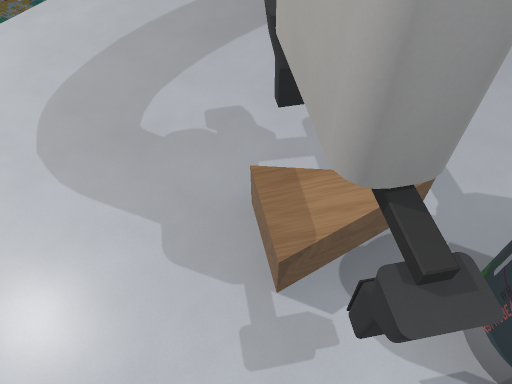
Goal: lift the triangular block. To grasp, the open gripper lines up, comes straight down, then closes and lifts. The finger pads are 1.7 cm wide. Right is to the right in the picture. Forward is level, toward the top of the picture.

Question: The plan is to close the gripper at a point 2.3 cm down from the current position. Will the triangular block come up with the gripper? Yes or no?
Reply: Yes
